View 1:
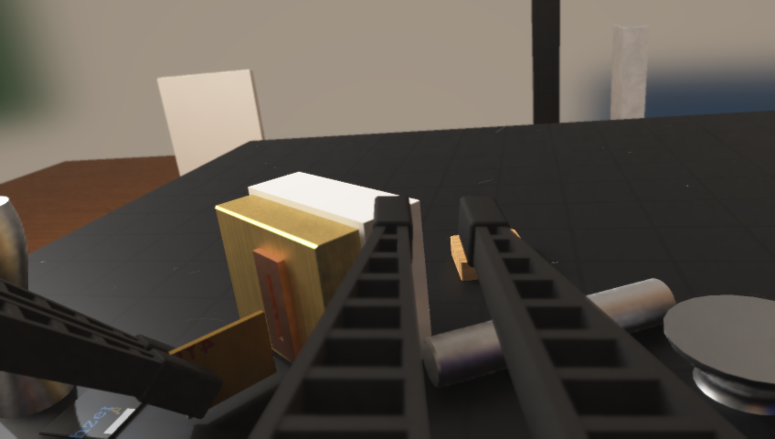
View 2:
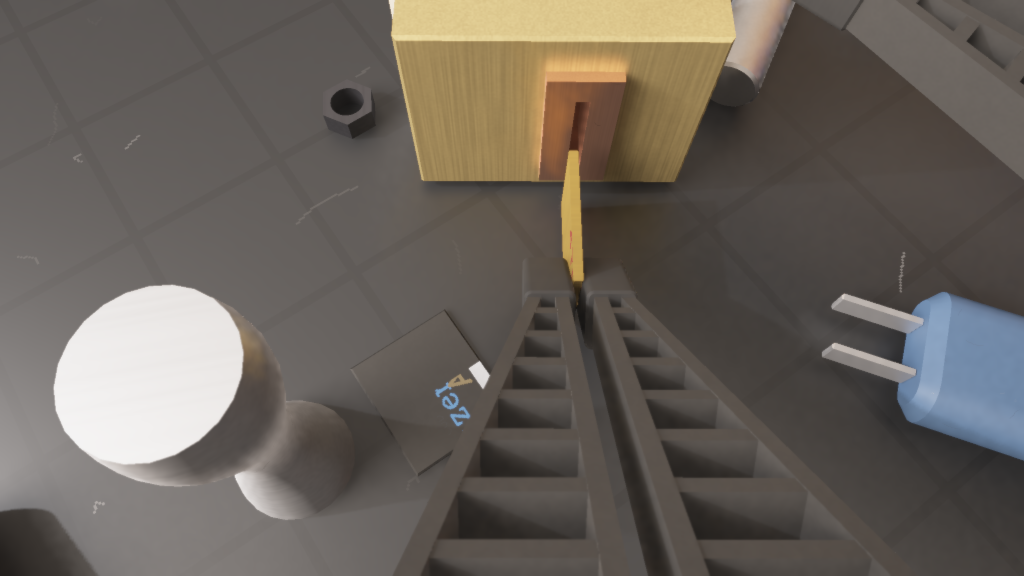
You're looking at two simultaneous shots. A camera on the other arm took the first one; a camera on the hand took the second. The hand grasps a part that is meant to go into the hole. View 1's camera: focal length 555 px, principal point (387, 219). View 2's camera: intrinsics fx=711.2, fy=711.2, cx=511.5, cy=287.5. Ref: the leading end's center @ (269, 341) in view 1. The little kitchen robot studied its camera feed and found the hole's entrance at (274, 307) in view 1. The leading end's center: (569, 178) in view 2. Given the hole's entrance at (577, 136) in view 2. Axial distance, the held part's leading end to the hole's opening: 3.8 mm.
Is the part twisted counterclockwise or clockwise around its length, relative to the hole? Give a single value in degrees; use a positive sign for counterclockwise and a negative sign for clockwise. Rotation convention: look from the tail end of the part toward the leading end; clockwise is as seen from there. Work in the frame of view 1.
0

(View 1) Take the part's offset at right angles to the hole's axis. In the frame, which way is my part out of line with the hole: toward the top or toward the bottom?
bottom

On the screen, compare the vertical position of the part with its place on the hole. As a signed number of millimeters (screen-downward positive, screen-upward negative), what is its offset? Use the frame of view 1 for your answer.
+9.5 mm

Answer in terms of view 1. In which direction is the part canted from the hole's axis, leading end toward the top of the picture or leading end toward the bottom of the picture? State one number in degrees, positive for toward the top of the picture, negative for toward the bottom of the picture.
0

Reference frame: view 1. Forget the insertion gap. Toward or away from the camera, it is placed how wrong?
Too far away from the camera

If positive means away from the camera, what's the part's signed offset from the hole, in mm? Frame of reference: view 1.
+7.0 mm

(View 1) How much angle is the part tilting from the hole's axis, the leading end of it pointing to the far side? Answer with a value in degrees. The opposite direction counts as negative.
0

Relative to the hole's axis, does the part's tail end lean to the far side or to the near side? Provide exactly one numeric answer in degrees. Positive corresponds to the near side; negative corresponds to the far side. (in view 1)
0
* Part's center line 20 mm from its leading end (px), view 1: (215, 368)
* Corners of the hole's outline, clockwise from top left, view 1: (265, 273), (270, 275), (283, 341), (278, 338)
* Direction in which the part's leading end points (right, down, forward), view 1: [0.74, -0.30, 0.60]
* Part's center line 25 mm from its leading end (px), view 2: (572, 273)
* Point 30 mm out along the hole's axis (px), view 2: (582, 255)
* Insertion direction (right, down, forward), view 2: [0.00, -0.92, 0.39]
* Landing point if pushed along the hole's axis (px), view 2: (568, 164)
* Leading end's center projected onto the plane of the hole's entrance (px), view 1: (278, 336)
